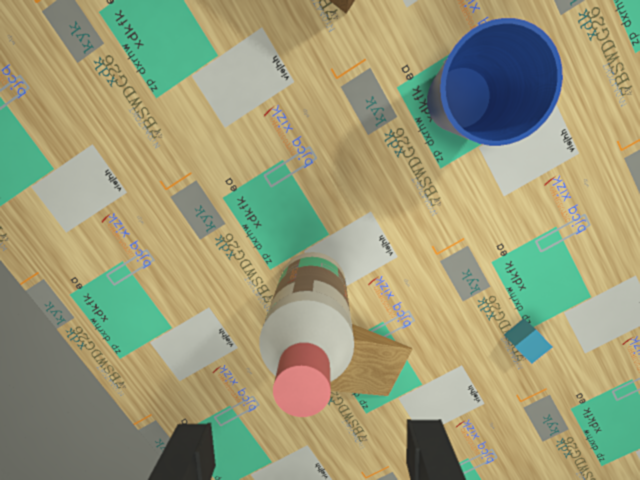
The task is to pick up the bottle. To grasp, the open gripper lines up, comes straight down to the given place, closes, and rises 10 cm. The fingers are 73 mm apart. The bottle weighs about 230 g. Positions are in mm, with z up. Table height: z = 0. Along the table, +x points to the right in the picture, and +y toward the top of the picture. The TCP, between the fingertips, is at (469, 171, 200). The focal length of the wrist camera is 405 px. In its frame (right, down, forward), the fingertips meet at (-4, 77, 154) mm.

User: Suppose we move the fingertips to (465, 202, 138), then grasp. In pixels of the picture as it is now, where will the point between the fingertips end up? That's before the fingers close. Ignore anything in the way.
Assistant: (307, 303)

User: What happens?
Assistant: The fingers miss it, and close on air.

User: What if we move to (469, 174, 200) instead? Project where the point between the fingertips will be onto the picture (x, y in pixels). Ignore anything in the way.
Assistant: (309, 436)

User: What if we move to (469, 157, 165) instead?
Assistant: (312, 415)
